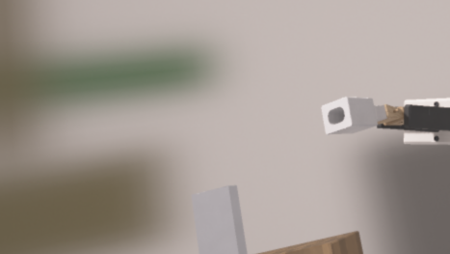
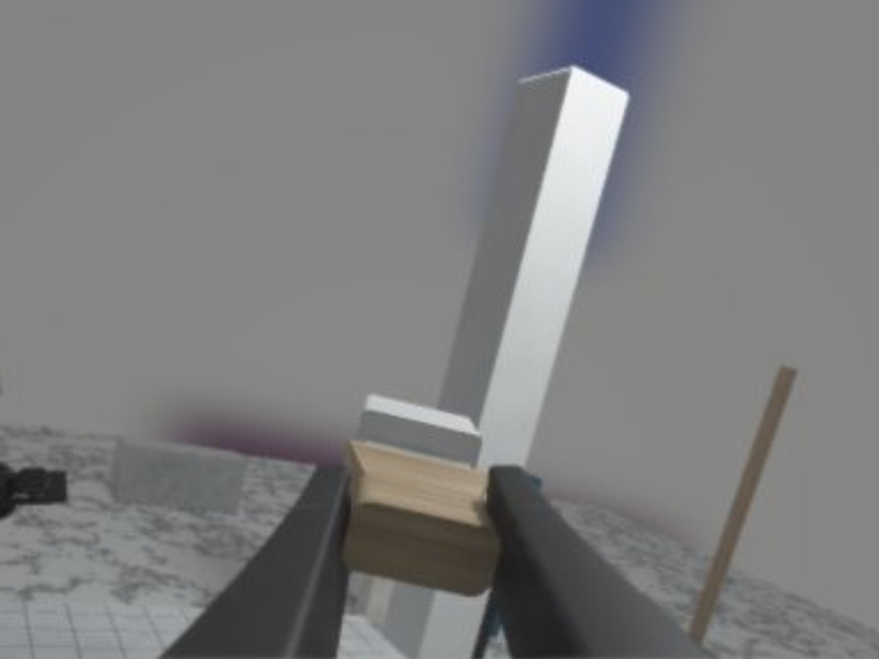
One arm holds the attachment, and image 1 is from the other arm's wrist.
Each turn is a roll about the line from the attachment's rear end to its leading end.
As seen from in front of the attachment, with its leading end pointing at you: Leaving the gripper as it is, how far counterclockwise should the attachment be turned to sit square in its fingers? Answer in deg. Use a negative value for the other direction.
-14
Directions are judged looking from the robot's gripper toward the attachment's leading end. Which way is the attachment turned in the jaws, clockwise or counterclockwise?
Clockwise
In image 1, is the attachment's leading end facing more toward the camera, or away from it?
Toward
